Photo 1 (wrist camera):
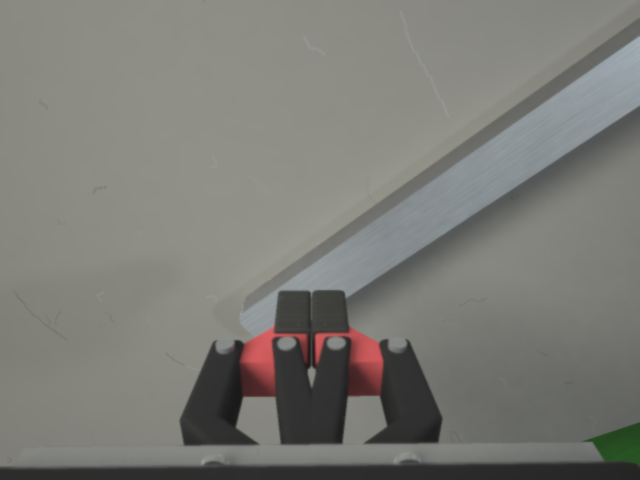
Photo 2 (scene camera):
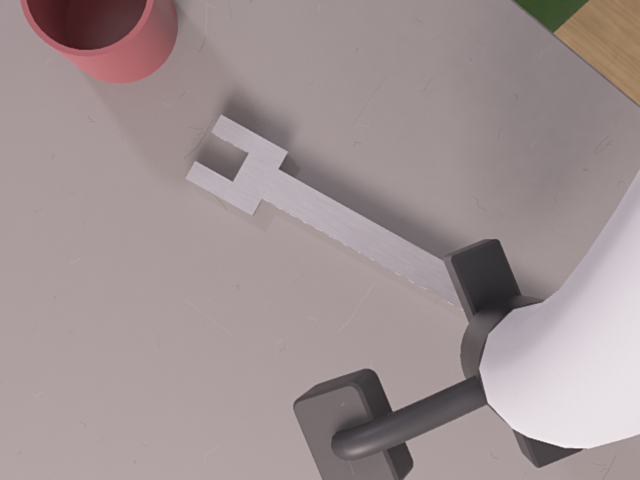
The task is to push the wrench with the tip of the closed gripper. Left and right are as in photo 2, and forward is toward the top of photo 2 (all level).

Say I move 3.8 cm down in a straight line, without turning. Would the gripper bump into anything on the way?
No.
